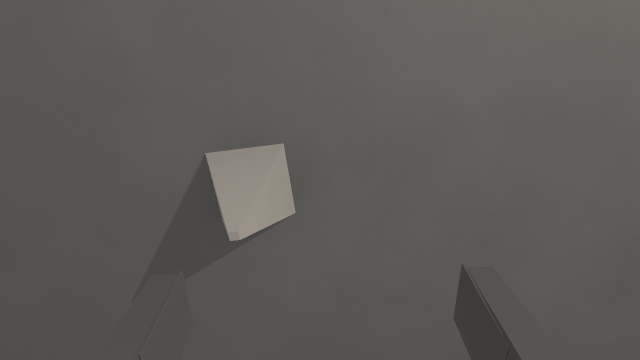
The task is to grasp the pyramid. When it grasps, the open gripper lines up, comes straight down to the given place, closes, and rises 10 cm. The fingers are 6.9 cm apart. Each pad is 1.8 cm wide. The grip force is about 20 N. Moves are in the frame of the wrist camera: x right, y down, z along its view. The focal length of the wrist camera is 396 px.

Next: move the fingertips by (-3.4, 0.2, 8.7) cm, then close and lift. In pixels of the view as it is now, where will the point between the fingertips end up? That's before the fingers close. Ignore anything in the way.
(250, 246)

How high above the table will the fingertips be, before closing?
2.9 cm

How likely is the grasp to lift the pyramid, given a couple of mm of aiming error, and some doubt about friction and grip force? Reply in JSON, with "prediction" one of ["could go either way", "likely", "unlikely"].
{"prediction": "unlikely"}

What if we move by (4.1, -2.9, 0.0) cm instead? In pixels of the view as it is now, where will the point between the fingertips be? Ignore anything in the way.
(481, 183)

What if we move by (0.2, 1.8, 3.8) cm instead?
(327, 316)

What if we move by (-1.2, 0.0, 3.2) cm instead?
(286, 267)

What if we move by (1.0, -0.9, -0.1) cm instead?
(360, 262)
